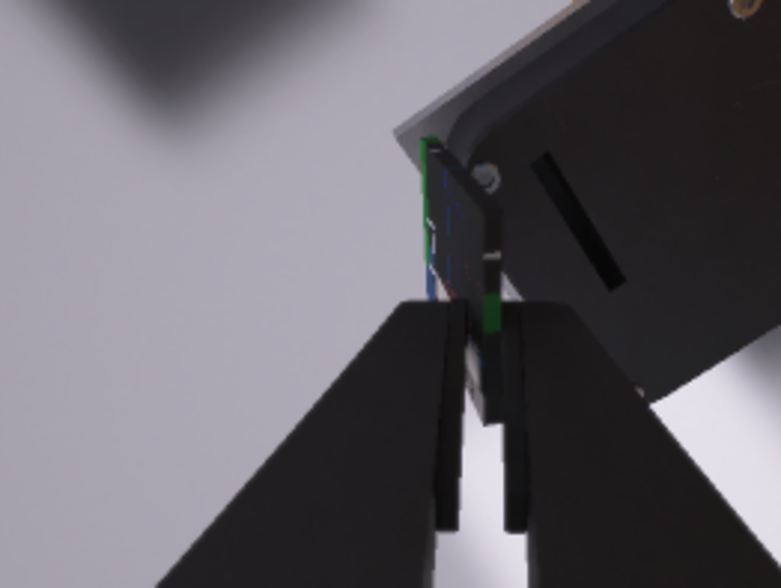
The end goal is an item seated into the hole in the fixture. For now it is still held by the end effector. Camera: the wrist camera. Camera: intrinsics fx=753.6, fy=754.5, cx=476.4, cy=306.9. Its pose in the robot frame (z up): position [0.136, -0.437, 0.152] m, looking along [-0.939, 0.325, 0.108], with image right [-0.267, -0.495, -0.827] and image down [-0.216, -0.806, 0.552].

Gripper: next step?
Tilt the item's rear end 4 deg left, pivoting on its leading end. Twist it 32 deg counterclockwise, as seen from its rear end. Move the item 22.5 mm right and 2.9 mm toward the bottom of the picture. Then slide it straight in.
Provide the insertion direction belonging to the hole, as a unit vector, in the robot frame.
[-0.67, 0.74, 0.00]
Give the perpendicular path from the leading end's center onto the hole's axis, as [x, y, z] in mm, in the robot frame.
[-10.8, -9.8, -17.3]
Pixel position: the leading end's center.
[431, 223]
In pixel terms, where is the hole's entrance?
[580, 225]
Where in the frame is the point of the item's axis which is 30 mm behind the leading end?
[487, 317]
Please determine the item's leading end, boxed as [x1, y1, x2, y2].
[419, 135, 441, 304]
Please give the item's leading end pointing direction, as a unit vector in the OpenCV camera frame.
[-0.25, -0.41, 0.88]
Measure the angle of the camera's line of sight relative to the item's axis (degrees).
22 deg
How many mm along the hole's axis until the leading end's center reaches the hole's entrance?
2.8 mm
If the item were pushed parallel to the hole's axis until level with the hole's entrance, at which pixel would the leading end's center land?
[428, 216]
